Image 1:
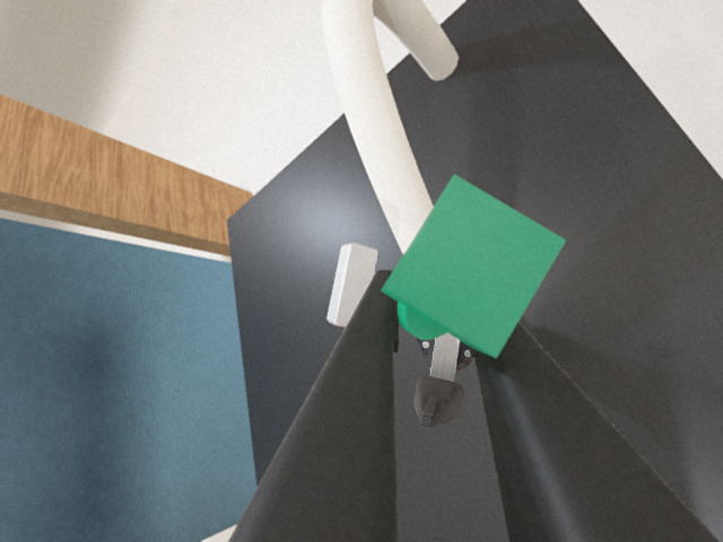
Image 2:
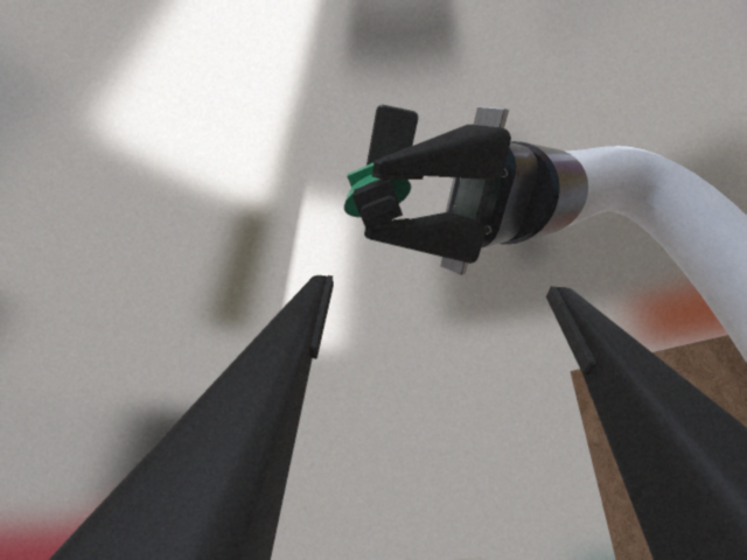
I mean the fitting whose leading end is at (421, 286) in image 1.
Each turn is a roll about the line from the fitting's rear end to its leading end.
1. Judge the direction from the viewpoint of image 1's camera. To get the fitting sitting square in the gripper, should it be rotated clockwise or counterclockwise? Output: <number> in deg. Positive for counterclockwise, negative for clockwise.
+29
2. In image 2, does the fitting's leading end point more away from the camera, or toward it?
Toward
